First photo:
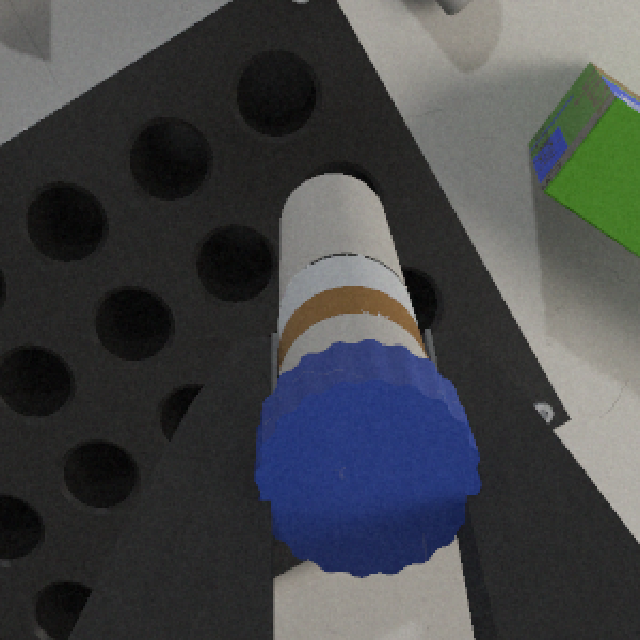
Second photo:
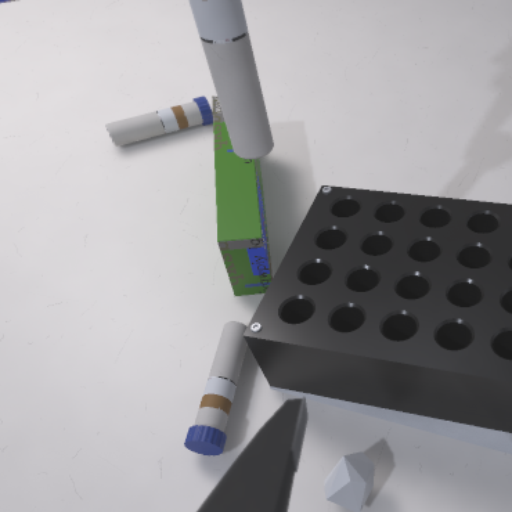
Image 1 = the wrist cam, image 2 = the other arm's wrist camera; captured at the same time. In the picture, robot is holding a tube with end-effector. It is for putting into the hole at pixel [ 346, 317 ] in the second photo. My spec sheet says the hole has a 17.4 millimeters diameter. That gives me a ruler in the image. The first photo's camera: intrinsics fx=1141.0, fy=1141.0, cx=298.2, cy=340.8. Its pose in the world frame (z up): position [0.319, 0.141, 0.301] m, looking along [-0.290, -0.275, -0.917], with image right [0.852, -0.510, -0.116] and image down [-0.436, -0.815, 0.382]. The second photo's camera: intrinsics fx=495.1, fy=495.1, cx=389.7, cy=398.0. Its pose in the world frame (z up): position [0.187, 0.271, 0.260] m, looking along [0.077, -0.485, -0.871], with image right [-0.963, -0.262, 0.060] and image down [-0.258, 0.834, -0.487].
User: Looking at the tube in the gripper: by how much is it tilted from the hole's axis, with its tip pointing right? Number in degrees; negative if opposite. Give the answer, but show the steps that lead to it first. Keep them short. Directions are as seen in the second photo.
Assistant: Tip at (254, 149)
30 mm back along its center line: (232, 65)
If it were straight, that would be at (227, 68)
The difference has a component of 5.5 px right
At about 2.87 px/mm, that's 5.5 / 2.87 = 1.9 mm
Its rear end leans asin(1.9 / 30) = 4° that way, so its tip points left
Answer: -4
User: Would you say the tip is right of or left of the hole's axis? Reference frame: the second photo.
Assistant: left
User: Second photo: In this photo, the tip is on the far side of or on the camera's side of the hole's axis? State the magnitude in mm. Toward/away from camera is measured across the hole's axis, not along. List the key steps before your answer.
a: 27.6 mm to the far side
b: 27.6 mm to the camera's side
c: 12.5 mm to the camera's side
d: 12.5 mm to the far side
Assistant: Tip at (254, 149), hole at (346, 317)
Gap along the axis ≈ 79.8 mm
Pushed straight in, it lands at (301, 289)
Its miss has a component of 38.6 px away from the camera
Scale that way ≈ 1.4 px/mm
Offset = 38.6 / 1.4 = 27.6 mm
Answer: a
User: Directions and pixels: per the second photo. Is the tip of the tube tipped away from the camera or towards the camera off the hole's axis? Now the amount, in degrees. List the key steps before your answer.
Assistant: If it were straight, the tube would be seen about 61° from end-on
It's seen about 62° from end-on
Its rear end leans 62 - 61 = 1° away from the camera, so its tip points towards the camera
Answer: towards, 1°
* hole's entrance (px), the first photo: (168, 162)
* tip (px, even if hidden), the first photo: (332, 223)
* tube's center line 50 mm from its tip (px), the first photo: (349, 349)
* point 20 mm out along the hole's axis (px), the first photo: (158, 178)
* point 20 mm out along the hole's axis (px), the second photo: (340, 289)
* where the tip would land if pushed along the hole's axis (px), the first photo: (318, 145)
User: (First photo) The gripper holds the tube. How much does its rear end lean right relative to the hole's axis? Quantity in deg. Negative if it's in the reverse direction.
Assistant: 0
